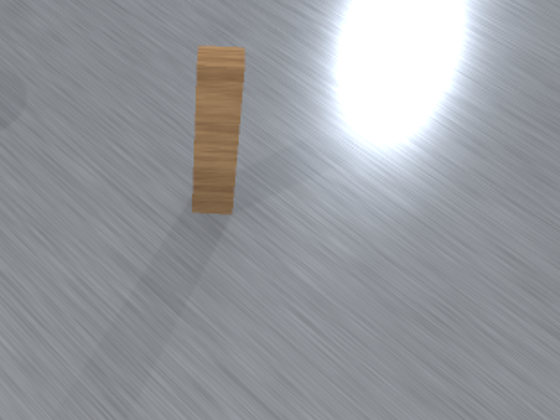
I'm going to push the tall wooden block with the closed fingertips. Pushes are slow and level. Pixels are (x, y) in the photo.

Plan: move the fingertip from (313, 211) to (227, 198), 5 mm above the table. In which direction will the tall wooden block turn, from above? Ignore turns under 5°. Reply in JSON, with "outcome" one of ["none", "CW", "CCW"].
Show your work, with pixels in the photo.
In the photo, it goes mostly left.
The center of mass is at (216, 136). Projected to the push's height, it's at (213, 196).
The push's line passes through the center of mass.
Pushing left, through the center of mass, slides it with almost no turn.
Answer: {"outcome": "none"}
